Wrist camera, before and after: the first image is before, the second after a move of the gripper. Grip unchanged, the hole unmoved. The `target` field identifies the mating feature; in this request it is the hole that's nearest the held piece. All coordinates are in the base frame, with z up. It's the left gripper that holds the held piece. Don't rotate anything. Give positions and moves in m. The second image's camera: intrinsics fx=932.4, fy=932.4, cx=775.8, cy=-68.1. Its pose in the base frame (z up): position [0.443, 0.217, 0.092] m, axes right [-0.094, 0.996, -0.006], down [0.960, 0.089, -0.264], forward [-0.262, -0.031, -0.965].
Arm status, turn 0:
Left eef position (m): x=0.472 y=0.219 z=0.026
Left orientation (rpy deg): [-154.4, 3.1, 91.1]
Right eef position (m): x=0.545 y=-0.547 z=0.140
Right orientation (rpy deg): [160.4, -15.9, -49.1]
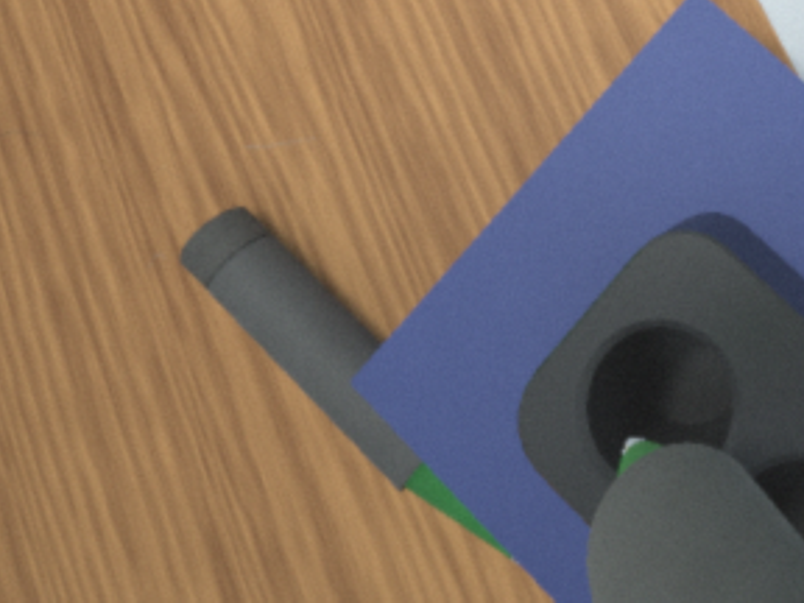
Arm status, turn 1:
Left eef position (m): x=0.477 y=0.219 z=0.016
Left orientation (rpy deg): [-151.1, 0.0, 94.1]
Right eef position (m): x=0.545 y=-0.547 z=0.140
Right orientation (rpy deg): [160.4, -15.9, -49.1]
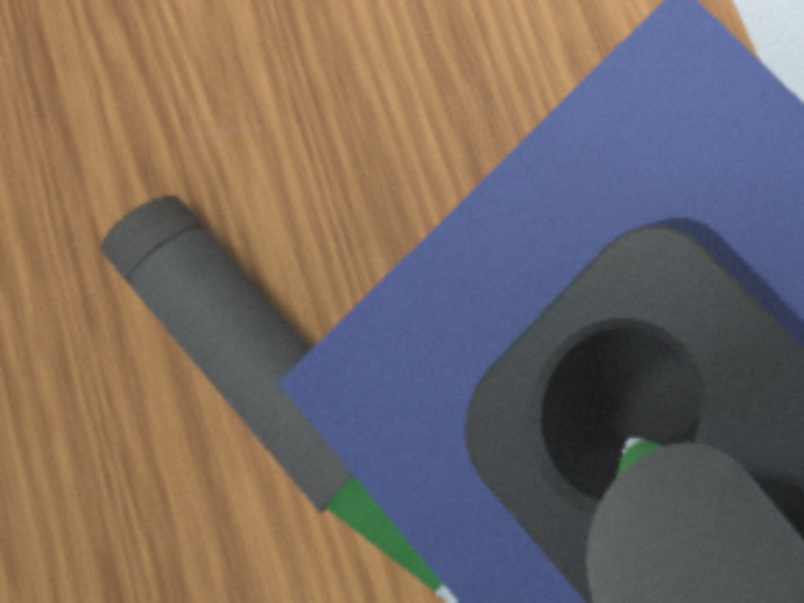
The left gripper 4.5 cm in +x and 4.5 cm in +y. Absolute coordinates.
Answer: x=0.522 y=0.264 z=0.016

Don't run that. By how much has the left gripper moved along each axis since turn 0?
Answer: x=0.005 y=0.000 z=-0.010
